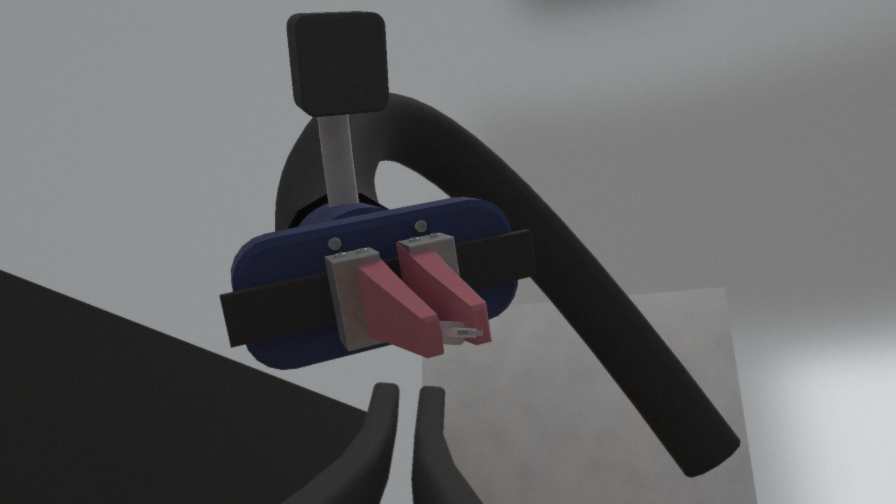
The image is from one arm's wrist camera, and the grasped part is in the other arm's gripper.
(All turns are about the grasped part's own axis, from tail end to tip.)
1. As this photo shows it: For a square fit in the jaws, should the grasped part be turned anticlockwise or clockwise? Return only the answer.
Anticlockwise
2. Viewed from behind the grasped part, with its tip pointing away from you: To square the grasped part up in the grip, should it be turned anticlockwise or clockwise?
Clockwise
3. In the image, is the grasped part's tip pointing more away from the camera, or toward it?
Toward
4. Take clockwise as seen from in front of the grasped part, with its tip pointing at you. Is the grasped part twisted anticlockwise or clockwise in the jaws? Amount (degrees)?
16° clockwise
